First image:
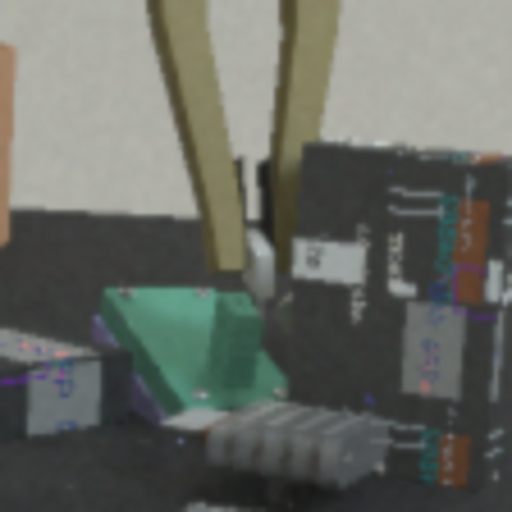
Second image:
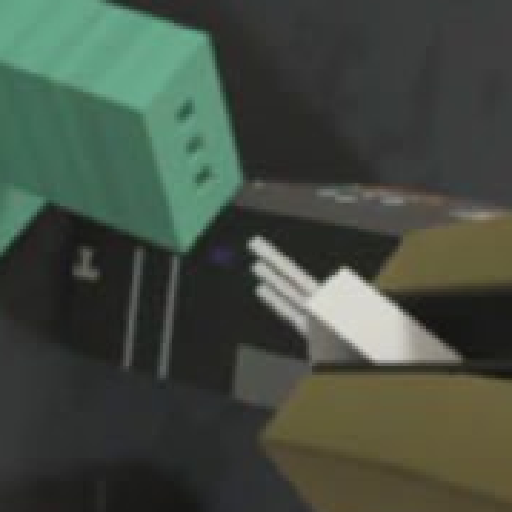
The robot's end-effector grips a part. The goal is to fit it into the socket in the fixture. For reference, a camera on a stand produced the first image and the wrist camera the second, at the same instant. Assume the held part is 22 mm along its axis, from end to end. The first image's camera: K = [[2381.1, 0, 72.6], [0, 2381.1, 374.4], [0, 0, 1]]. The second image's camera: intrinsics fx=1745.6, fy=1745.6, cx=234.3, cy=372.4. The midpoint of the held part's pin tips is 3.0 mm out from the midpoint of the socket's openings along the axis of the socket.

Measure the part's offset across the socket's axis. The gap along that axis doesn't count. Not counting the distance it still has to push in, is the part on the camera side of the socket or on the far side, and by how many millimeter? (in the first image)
On the camera side, 11.8 mm.
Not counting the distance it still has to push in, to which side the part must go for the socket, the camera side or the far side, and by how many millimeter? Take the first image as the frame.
To the far side, 11.8 mm.
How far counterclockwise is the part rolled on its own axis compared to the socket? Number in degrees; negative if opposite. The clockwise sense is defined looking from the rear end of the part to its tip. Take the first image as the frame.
4
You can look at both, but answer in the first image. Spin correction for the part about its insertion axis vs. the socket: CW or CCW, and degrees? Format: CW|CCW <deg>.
CW 4
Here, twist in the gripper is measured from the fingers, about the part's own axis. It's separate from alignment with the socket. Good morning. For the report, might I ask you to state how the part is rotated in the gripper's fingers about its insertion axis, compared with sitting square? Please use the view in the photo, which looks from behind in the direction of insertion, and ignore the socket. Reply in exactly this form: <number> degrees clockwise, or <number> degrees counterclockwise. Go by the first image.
5 degrees counterclockwise
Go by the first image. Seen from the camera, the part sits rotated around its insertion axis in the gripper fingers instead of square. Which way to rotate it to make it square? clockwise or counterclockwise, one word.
clockwise
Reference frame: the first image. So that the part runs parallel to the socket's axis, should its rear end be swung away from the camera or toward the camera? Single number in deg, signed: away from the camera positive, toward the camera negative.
14
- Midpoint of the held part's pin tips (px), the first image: [258, 311]
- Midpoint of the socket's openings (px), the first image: [240, 303]
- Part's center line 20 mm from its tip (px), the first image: [257, 249]
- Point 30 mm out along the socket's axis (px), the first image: [255, 199]
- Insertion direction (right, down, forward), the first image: [-0.11, 0.91, 0.40]
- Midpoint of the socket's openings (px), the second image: [195, 147]
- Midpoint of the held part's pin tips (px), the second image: [256, 267]
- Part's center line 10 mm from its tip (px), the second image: [346, 339]
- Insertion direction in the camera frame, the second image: [-0.82, -0.35, 0.45]
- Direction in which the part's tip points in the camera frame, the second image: [-0.70, -0.59, 0.40]
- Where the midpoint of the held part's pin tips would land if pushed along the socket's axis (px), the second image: [226, 256]
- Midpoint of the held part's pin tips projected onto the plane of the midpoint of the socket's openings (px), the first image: [257, 322]
